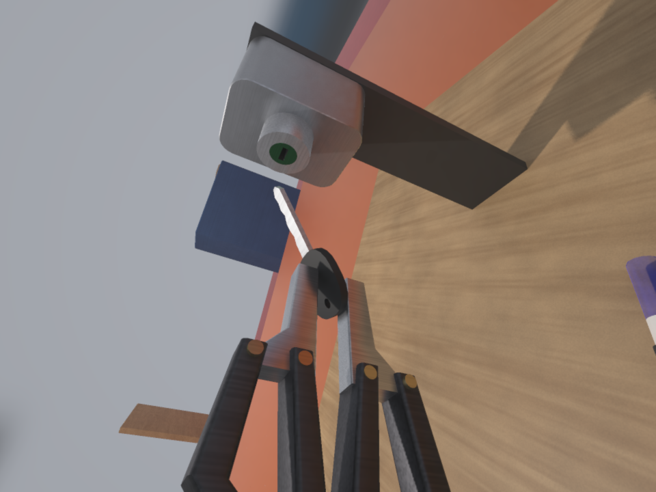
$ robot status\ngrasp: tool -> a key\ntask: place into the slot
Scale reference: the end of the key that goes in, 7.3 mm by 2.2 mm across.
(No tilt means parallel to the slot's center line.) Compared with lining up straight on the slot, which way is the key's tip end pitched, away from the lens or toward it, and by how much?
Toward the lens, 4°
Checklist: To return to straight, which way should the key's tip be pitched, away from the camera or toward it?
The tip should be pitched 4° away from the camera.
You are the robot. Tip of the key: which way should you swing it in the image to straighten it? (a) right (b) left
a
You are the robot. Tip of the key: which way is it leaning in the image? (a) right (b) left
b
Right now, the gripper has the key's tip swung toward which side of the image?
Left
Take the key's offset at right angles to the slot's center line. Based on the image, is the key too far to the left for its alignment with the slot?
No
